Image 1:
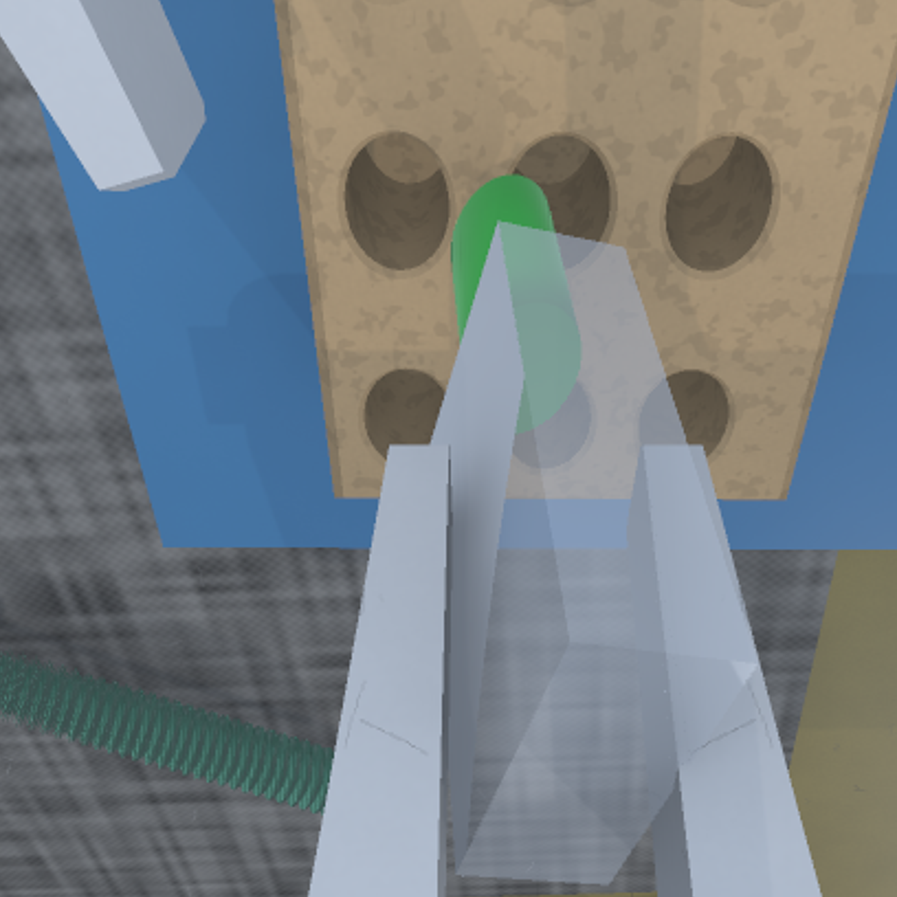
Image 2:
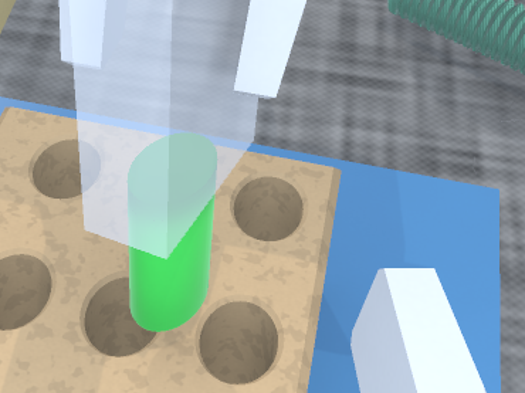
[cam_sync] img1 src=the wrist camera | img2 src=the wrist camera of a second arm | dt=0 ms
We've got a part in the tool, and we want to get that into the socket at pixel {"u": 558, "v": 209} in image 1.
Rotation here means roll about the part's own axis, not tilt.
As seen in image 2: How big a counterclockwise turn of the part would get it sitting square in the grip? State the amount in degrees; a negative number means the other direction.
15

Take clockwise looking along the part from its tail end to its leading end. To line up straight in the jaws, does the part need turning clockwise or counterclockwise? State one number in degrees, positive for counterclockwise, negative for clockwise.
15

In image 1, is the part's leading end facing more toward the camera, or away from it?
away

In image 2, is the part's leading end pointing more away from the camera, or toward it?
away

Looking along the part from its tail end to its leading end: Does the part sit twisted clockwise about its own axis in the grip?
yes
